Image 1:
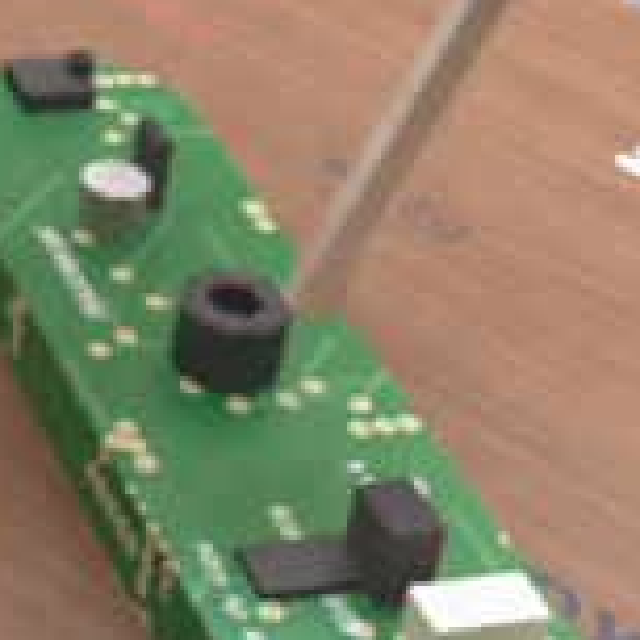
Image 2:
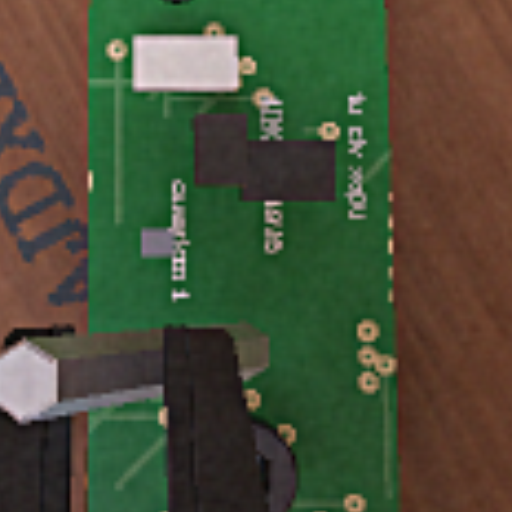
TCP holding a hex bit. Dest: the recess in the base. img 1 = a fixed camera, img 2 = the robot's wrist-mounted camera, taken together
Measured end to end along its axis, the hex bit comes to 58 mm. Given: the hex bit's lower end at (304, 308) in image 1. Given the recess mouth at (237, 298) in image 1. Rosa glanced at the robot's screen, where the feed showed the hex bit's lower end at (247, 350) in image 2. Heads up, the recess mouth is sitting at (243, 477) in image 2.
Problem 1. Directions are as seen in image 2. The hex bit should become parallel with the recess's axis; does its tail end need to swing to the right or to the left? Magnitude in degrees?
19° right
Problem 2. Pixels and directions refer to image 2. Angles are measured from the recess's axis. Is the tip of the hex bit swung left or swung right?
It's swung right.
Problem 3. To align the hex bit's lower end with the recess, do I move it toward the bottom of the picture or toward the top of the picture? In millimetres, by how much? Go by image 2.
12.5 mm down
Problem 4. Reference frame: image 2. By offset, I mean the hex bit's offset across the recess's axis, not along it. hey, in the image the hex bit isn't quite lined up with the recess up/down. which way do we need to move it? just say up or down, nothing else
down
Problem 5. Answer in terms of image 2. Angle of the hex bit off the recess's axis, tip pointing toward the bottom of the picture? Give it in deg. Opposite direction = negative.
2
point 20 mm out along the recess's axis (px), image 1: (272, 117)
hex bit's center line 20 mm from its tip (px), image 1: (411, 126)
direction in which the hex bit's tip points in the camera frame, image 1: [-0.42, 0.84, 0.35]
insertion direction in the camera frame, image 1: [-0.11, 0.88, 0.45]
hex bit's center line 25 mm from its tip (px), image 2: (170, 361)
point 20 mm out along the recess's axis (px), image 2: (259, 508)
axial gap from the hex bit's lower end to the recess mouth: 7.5 mm
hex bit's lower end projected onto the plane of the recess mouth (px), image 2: (241, 345)
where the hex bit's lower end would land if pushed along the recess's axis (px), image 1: (290, 376)
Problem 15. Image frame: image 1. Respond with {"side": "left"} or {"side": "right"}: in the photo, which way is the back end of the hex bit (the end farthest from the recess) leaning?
{"side": "right"}
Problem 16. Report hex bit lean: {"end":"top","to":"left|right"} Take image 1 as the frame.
{"end":"top","to":"right"}
